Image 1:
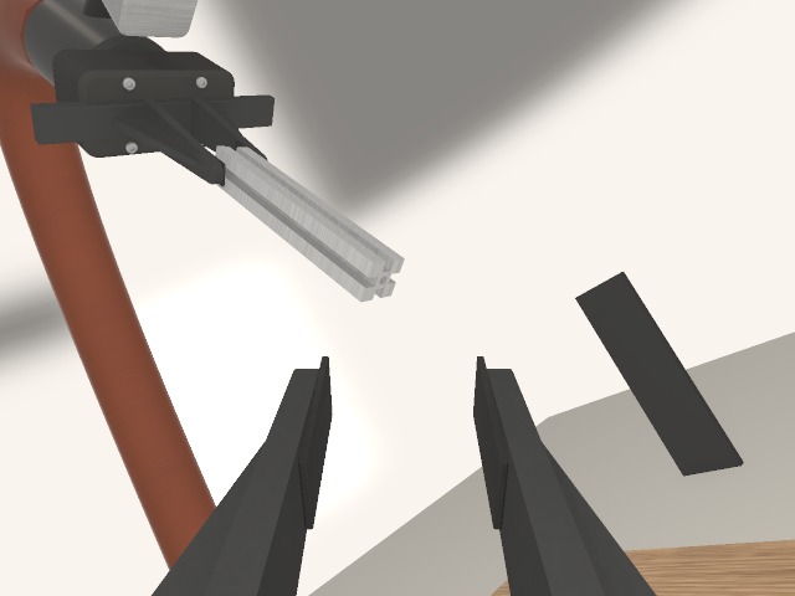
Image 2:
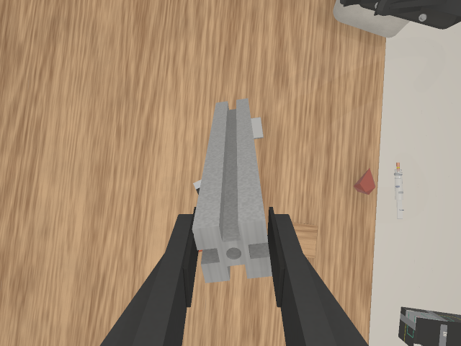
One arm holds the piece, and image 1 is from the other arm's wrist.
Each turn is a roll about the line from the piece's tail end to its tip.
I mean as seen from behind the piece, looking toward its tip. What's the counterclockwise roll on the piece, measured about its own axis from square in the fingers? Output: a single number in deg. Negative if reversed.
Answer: 8
